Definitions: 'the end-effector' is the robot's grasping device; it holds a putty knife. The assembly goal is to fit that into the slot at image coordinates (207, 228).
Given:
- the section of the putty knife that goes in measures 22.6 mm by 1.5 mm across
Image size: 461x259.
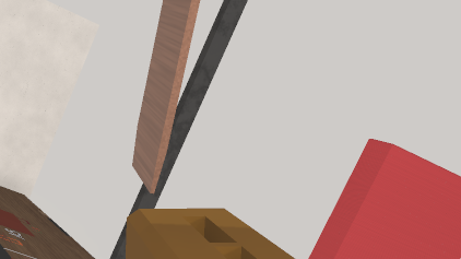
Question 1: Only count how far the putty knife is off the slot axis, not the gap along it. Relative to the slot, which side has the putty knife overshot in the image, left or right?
Left
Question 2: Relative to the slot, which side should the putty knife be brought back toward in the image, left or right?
Right
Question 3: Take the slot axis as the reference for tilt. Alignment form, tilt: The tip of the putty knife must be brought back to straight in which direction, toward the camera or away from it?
The tip must be brought back 5° toward the camera.
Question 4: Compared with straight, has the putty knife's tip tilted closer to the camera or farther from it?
Farther from the camera.
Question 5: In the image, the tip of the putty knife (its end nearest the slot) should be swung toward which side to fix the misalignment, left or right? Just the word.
right
